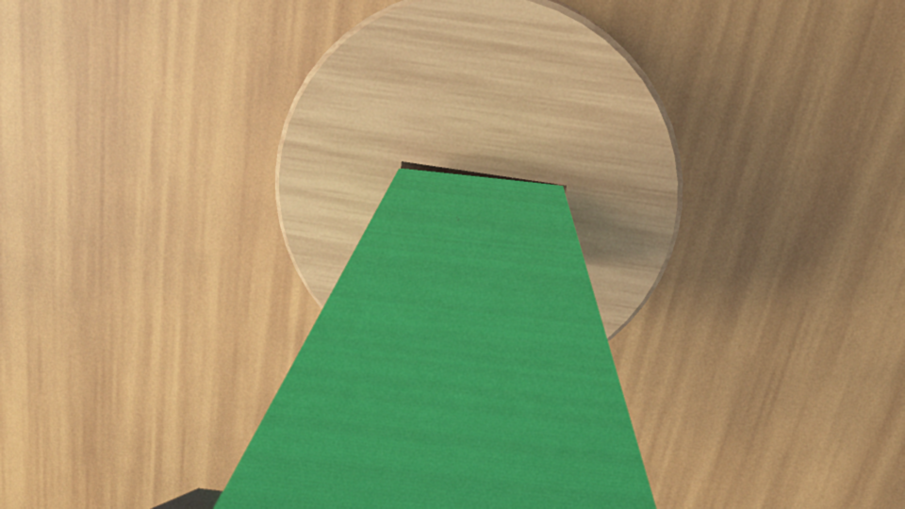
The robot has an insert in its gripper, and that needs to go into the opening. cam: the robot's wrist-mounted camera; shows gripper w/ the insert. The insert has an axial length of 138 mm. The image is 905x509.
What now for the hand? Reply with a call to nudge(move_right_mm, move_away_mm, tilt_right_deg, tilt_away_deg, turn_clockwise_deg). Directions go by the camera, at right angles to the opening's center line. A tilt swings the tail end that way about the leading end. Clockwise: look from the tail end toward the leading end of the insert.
nudge(0.2, 1.3, -3, 1, 2)
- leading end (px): (475, 220)
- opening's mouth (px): (477, 218)
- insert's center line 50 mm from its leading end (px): (466, 302)
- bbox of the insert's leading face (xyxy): [392, 168, 562, 270]
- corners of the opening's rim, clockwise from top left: (401, 161), (566, 185), (551, 274), (392, 249)
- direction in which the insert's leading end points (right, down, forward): [0.06, -0.33, 0.94]
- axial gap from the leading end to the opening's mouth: 6.2 mm
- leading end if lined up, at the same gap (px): (475, 225)
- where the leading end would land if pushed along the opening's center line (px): (477, 213)
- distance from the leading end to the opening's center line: 1.3 mm
